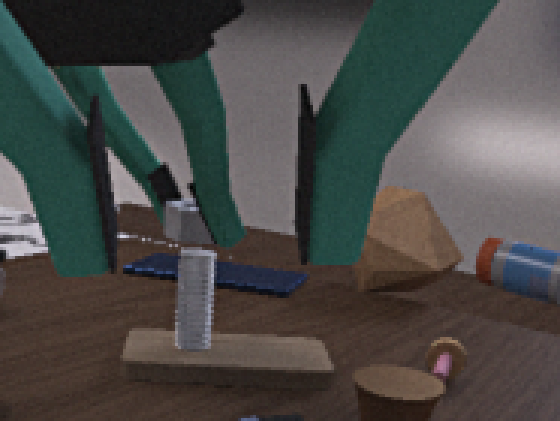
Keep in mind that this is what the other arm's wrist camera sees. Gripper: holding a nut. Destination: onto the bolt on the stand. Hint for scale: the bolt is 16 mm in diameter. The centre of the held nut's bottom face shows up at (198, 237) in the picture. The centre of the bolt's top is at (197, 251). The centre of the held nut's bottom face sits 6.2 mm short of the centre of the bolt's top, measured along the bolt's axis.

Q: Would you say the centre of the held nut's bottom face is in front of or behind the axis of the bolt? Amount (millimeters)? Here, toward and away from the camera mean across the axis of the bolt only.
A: Unclear from this view: probably between 10.0 mm in front and 16.0 mm behind. A closer look or another angle would help.
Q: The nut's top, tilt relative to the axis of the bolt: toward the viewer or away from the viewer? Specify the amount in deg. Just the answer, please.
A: 0 degrees
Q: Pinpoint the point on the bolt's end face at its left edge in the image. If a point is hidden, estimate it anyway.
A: (179, 251)
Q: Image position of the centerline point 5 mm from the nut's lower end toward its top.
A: (199, 225)
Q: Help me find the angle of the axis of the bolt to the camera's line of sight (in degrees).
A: 78
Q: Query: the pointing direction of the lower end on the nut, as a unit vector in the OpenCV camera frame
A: [-0.04, 0.96, 0.28]
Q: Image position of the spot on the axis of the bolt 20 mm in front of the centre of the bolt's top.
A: (199, 205)
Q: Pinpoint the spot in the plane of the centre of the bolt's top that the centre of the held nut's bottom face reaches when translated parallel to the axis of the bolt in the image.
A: (197, 251)
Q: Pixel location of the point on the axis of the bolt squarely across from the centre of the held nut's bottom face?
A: (197, 237)
